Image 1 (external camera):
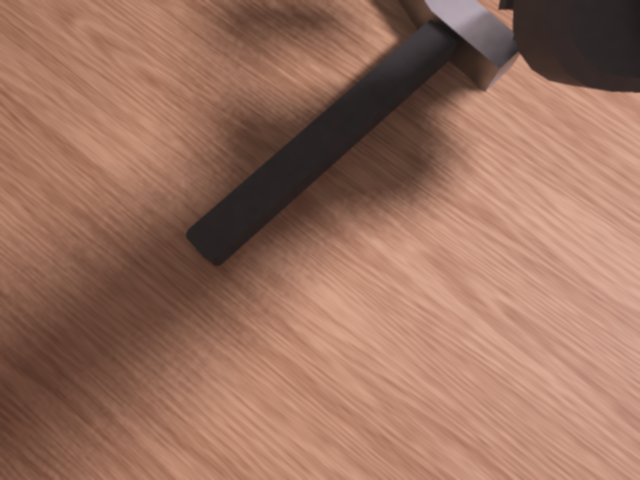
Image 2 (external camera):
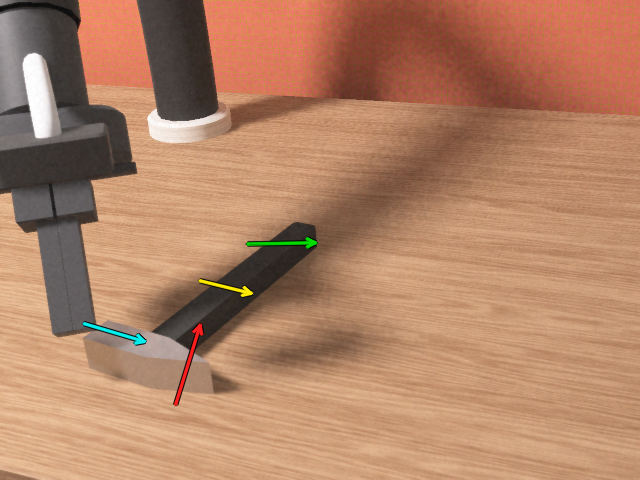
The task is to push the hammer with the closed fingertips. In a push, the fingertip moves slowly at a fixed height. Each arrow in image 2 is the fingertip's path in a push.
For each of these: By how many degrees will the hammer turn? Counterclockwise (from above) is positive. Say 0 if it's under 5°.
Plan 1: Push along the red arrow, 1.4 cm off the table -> 72
